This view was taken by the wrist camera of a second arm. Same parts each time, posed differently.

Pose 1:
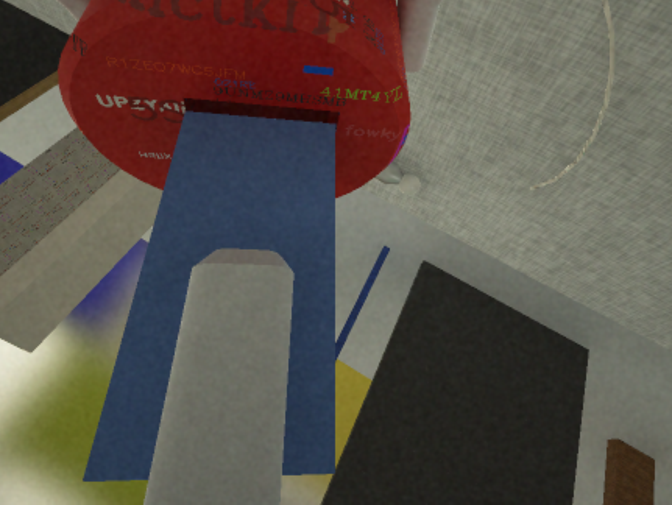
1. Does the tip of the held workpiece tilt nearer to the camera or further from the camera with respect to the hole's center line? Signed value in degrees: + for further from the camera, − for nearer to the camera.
0
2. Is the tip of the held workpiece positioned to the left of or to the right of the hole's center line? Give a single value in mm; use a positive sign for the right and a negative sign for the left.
0.0
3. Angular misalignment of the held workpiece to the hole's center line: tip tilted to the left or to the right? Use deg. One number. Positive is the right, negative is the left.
0
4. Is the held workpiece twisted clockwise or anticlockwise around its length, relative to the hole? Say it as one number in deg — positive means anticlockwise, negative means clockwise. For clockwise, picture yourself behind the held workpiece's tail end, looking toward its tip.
0
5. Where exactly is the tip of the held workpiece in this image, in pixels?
x=262, y=157

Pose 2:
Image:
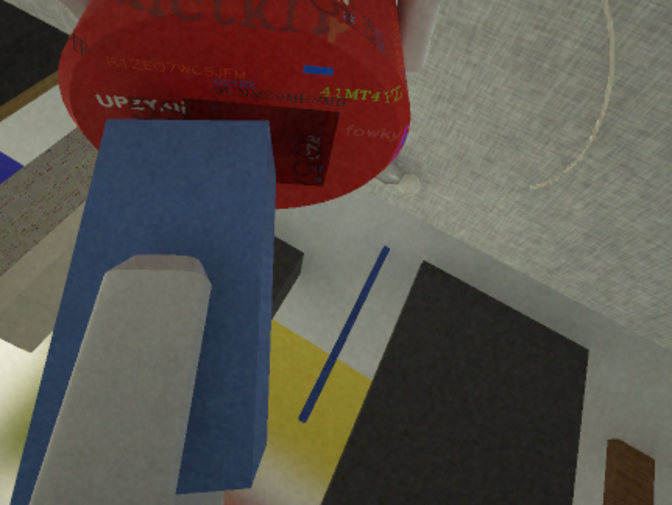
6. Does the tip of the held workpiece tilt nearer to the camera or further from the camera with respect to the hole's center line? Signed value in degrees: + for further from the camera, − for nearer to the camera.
-8
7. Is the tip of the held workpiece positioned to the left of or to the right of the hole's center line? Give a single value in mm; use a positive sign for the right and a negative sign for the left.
-7.8
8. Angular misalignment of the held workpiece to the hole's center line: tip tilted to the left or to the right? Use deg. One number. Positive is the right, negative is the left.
-4
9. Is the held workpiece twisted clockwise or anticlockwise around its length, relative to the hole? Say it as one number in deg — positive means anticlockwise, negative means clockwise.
+4
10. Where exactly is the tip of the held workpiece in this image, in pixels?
x=205, y=152

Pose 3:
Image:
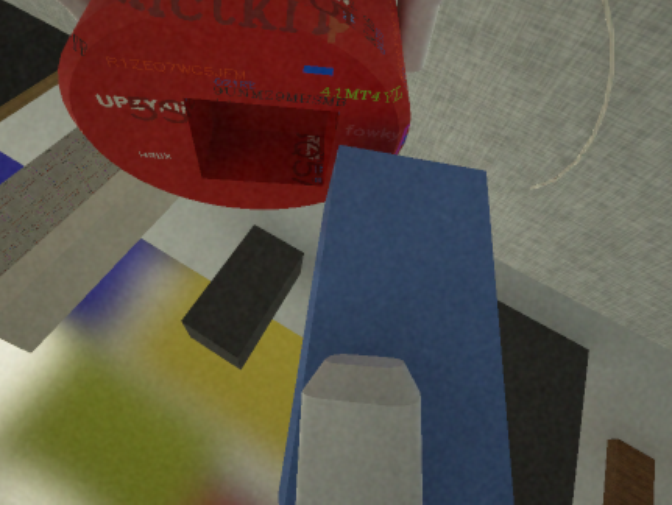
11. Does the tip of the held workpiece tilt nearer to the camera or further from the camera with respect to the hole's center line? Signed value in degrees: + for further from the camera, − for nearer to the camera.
-2
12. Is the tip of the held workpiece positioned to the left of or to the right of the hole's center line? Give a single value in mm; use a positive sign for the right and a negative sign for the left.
+18.9
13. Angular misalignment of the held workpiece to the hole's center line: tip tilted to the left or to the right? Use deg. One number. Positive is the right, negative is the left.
+7
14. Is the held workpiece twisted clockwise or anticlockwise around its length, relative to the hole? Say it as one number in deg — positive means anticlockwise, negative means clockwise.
+1
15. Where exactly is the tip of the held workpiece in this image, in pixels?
x=395, y=190

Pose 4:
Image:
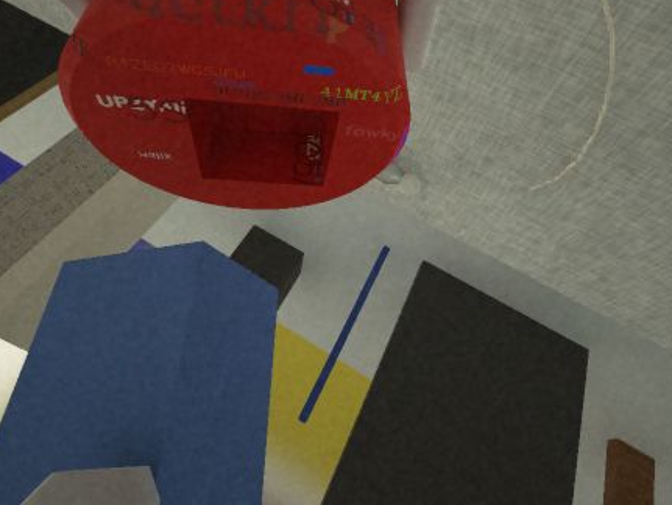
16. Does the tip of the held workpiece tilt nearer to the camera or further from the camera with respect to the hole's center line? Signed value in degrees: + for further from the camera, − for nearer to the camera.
0
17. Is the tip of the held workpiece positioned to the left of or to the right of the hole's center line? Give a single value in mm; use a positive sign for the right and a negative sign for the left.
-7.8
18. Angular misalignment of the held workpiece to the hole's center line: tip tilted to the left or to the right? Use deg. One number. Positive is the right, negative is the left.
0
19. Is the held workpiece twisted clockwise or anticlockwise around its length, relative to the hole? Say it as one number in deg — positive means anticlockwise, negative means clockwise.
+26
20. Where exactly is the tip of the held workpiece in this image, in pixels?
x=181, y=276

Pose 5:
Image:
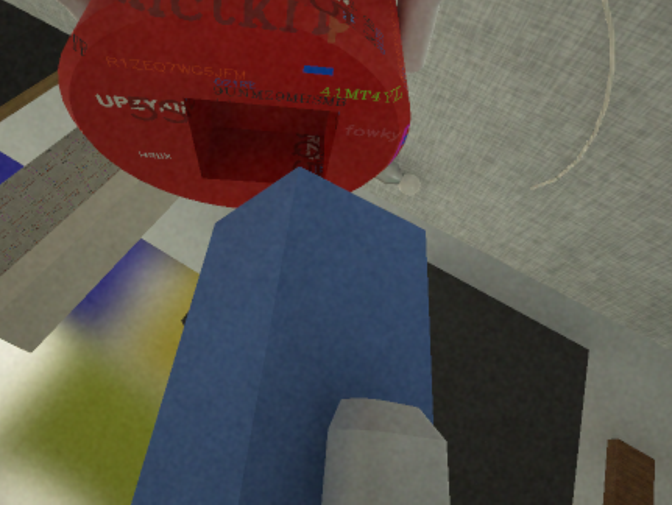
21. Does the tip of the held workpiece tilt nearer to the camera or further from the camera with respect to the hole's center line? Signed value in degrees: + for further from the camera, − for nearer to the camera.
+1
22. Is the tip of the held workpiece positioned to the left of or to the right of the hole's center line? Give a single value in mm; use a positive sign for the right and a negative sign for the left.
+7.9
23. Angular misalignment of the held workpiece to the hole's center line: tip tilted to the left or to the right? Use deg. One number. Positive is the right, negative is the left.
+6
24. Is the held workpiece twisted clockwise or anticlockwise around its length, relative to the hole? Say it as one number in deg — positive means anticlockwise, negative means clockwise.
-31
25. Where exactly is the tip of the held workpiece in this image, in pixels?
x=317, y=225

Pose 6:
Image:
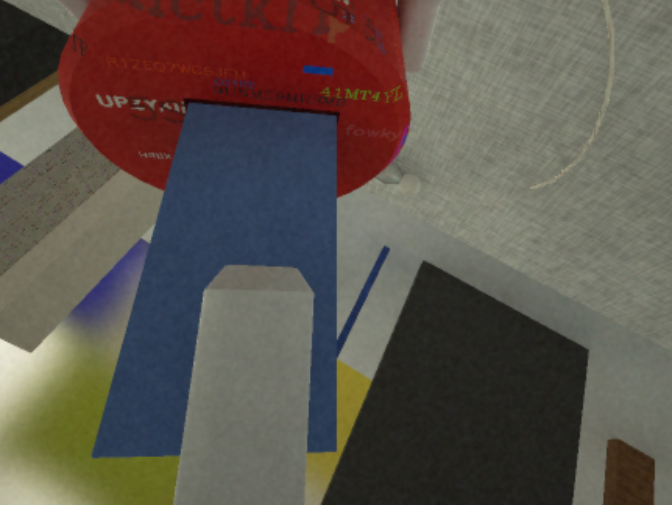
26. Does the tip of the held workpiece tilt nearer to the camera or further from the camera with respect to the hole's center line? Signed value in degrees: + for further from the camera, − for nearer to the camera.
0
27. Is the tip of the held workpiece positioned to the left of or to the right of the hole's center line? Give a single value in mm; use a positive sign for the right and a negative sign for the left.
+0.1
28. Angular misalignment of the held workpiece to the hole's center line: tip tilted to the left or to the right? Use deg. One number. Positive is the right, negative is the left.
0
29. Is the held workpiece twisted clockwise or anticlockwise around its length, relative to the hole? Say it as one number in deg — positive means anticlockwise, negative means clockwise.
0
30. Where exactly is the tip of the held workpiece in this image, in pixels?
x=264, y=149

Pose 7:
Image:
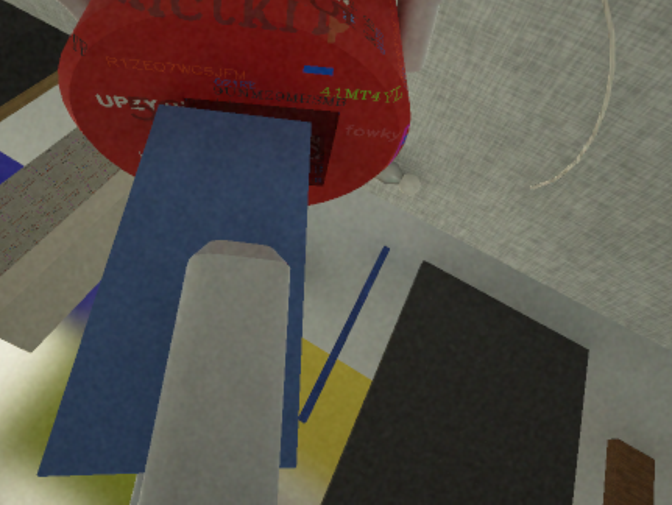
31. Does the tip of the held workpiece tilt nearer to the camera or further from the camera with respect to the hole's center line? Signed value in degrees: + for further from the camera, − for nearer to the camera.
0
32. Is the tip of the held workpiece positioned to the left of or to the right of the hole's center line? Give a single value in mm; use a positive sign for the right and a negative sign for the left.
-3.6
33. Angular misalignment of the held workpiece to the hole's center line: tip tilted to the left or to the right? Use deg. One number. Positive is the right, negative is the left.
0
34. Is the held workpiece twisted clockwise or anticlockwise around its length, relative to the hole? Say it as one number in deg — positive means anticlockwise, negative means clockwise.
-3
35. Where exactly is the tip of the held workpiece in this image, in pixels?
x=237, y=153

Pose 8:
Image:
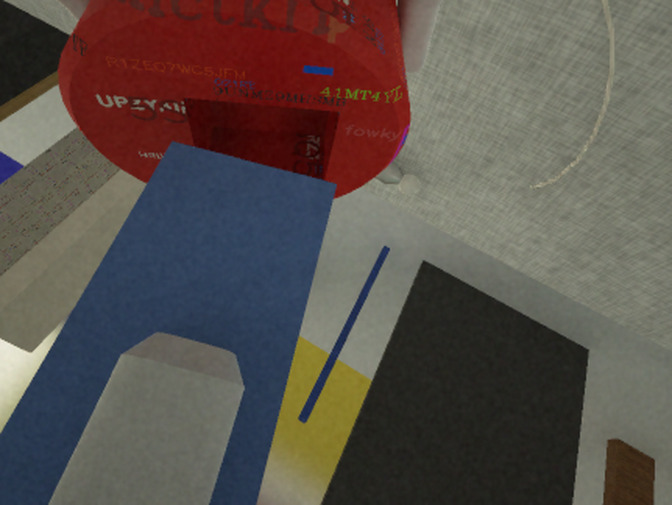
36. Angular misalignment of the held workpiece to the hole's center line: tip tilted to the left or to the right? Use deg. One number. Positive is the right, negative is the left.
+12
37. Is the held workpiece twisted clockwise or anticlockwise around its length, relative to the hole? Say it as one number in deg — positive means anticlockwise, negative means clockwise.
0
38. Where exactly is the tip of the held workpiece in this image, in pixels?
x=256, y=201
